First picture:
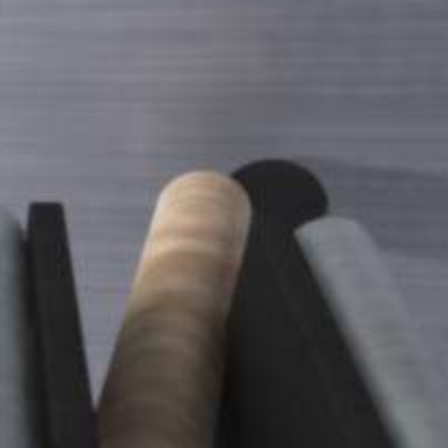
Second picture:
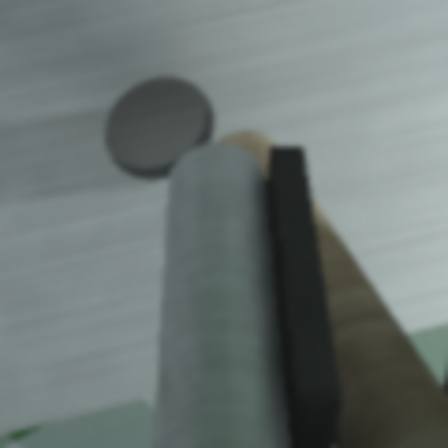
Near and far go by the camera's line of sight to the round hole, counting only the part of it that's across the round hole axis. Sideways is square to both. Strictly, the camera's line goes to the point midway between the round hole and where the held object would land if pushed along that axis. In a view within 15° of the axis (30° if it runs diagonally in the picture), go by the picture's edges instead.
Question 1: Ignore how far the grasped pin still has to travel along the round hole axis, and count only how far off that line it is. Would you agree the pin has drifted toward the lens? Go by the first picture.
Yes
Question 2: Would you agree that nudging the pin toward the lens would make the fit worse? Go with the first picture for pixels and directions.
Yes
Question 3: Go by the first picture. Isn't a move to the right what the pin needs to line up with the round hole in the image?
Yes
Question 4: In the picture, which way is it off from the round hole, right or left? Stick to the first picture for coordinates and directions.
left
